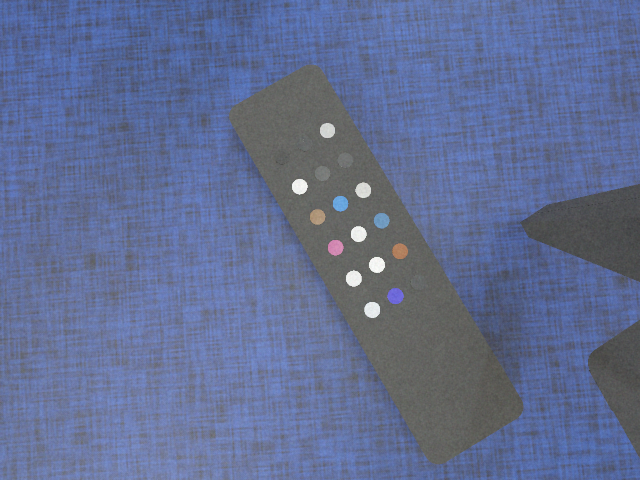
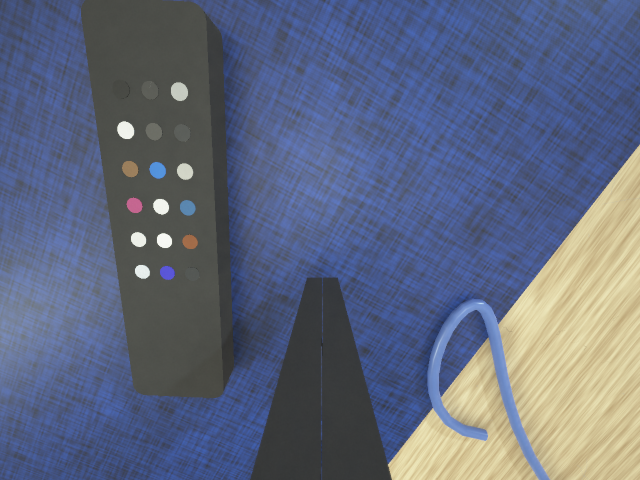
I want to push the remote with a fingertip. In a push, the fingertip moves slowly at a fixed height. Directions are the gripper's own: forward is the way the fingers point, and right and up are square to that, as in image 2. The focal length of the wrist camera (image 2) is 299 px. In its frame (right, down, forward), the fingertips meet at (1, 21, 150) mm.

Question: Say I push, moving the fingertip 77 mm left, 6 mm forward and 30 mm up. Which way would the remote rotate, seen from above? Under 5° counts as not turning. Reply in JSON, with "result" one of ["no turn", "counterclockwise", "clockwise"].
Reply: {"result": "no turn"}

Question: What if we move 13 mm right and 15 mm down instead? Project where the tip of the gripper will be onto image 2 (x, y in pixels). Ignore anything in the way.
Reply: (347, 306)

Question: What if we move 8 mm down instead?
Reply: (322, 295)
